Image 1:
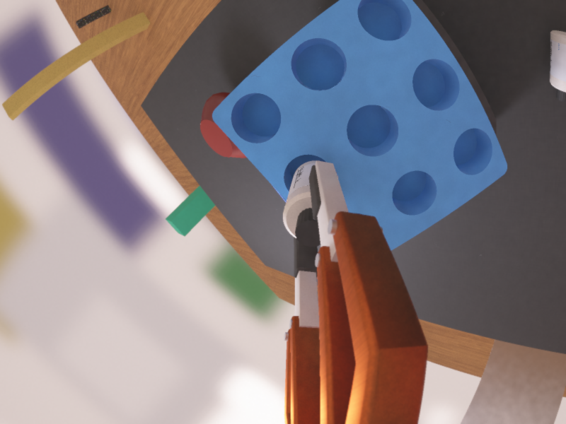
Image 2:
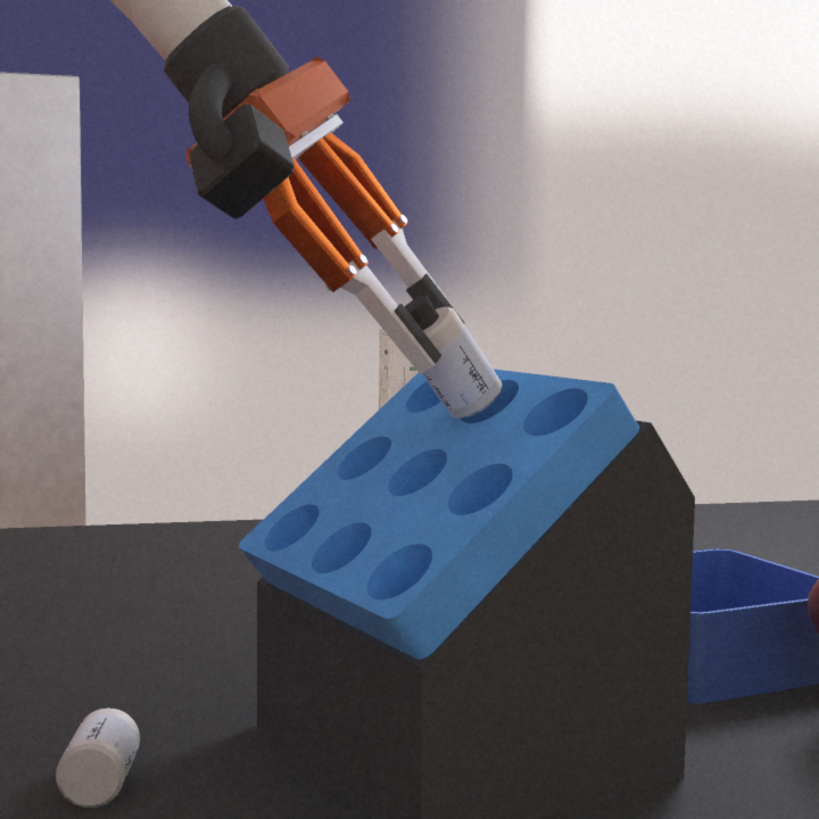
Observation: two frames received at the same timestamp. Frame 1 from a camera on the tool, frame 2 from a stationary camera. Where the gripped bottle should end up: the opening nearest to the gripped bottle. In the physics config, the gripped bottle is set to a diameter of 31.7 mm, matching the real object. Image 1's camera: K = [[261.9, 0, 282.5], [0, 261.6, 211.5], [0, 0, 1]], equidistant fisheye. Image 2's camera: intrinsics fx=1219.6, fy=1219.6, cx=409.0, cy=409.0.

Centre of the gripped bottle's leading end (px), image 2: (477, 401)
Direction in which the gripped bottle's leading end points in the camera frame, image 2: [0.53, 0.77, 0.35]
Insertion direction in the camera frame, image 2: [0.52, 0.75, 0.41]
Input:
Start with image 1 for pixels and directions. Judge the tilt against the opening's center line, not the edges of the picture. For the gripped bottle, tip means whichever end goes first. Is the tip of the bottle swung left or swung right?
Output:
It's swung left.
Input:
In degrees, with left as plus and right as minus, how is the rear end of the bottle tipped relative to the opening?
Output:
-2°
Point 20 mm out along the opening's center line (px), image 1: (305, 189)
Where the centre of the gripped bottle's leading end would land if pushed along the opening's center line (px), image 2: (480, 405)
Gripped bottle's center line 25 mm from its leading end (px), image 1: (314, 197)
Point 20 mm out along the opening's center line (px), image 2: (470, 372)
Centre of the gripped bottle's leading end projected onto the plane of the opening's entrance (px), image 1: (316, 180)
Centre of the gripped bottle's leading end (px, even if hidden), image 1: (316, 181)
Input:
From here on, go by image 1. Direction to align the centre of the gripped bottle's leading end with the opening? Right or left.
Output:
Left
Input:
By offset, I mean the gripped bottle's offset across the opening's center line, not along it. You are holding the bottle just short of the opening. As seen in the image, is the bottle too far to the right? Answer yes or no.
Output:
Yes
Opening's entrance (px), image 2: (489, 401)
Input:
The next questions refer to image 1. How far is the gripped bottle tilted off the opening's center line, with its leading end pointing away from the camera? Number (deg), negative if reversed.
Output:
-3
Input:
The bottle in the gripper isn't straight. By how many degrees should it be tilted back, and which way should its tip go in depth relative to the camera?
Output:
3°, tip away from the camera
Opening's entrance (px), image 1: (308, 178)
